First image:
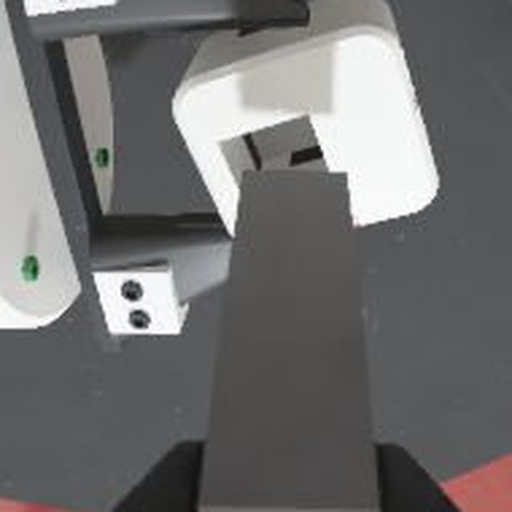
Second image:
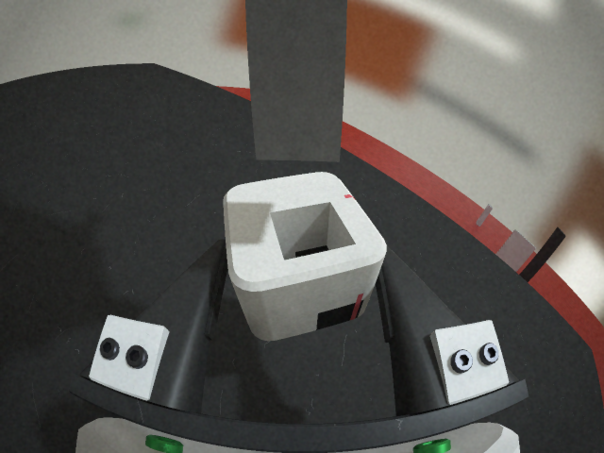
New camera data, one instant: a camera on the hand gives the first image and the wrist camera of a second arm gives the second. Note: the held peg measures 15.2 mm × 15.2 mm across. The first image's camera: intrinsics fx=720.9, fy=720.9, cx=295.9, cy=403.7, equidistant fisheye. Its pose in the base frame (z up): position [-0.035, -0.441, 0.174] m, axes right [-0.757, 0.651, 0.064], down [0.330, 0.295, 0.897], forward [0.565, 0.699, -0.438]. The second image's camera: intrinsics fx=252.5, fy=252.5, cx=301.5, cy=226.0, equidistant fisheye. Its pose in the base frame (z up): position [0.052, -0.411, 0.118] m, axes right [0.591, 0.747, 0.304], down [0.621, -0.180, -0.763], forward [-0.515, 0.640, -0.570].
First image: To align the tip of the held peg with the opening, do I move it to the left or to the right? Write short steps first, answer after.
Tip at [294, 214], opening at [278, 168]
Gap along the axis ≈ 19.5 mm
Pushed straight in, it lands at [299, 157]
Its miss has a component of 19.2 px to the right
Scale that way ≈ 5.77 px/mm
Offset = 19.2 / 5.77 = 3.3 mm
So: Left

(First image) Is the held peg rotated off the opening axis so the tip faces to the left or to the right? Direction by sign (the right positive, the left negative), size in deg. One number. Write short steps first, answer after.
Tip at [294, 214]
50 mm back along its center line: [289, 480]
If it were straight, that would be at [271, 479]
The difference has a component of 17.9 px to the right
At about 10.08 px/mm, that's 17.9 / 10.08 = 1.8 mm
Its back end leans asin(1.8 / 50) = 2° that way, so its tip points to the left
So: -2

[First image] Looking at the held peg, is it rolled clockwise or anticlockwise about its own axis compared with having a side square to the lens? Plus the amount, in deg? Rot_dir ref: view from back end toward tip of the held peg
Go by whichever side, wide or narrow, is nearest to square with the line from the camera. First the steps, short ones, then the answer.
Across its tip, its midline runs from [243, 213] to [344, 215]
Square to the camera, that would run from [243, 213] to [344, 215]
So it's rolled about 0°
So: 0 degrees

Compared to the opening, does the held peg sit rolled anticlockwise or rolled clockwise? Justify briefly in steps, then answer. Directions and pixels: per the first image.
Across its tip, its midline runs from [243, 213] to [344, 215]
Matched to the opening, that would run from [247, 228] to [342, 200]
So it's rolled about 20° clockwise
So: Clockwise

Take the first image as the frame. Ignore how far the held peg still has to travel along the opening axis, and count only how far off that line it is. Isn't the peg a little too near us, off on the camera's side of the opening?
Yes

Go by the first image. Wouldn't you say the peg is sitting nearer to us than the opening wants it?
Yes
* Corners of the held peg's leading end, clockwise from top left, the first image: [242, 169], [347, 171], [341, 256], [244, 255]
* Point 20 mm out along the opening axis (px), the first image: [270, 228]
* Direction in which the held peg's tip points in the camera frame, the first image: [0.01, -0.72, 0.69]
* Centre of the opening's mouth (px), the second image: [310, 227]
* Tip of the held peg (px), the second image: [300, 145]
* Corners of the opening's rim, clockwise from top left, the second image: [269, 212], [330, 201], [356, 244], [284, 260]
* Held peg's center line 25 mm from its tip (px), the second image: [299, 22]
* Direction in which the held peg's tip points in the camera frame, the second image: [0.00, 0.77, 0.64]
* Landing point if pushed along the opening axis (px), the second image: [301, 217]

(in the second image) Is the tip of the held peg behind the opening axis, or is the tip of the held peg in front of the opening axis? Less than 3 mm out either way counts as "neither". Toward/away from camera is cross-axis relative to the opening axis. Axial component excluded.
Behind

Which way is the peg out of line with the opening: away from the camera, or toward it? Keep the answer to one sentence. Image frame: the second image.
It is out of line away from the camera.
